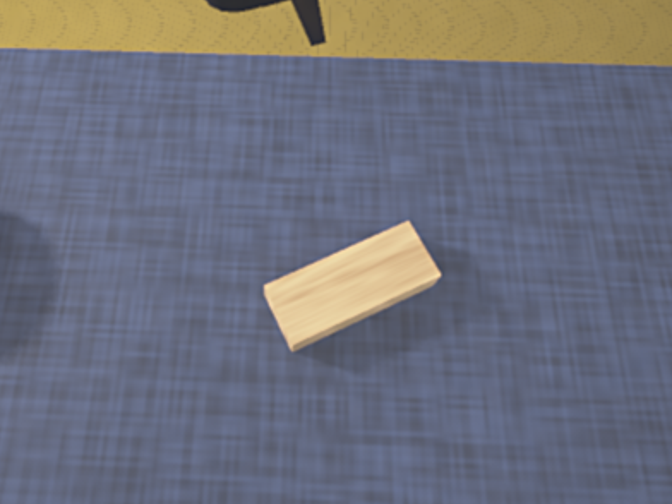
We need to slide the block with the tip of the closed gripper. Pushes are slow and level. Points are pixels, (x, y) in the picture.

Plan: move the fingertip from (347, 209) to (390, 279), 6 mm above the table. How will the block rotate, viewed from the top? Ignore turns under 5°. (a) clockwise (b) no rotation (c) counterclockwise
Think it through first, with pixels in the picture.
In the picture, it goes mostly down.
The center of mass is at (351, 285).
The push's line passes right of the center of mass.
Pushing down, right of the center of mass, turns it clockwise.
Answer: a
